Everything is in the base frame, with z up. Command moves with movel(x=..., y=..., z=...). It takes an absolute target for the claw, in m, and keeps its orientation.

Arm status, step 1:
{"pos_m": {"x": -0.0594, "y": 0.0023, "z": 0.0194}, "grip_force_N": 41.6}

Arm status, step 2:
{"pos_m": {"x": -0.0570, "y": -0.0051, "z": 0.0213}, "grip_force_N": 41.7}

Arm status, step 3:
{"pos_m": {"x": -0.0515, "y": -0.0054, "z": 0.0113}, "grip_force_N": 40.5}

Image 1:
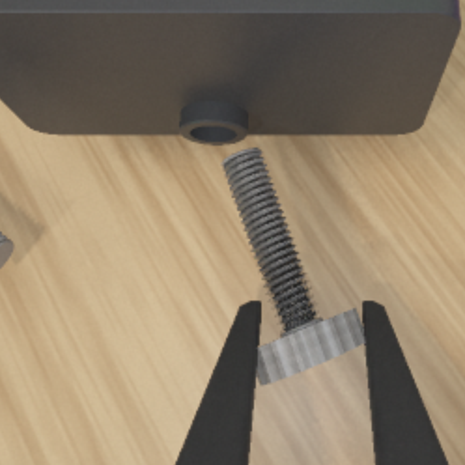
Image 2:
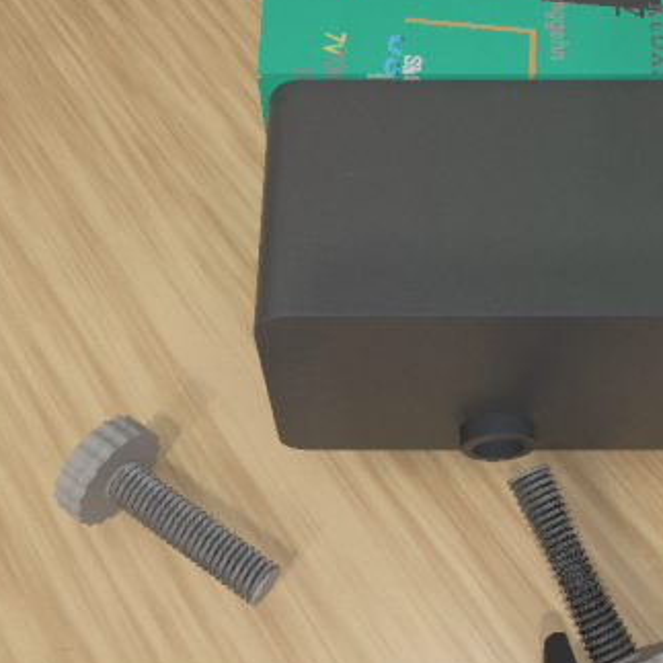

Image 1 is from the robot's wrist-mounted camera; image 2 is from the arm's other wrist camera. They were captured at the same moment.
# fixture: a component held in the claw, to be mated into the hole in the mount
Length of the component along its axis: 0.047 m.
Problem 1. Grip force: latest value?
40.5 N
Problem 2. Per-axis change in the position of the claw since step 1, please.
{"x": 0.0079, "y": -0.0077, "z": -0.0081}
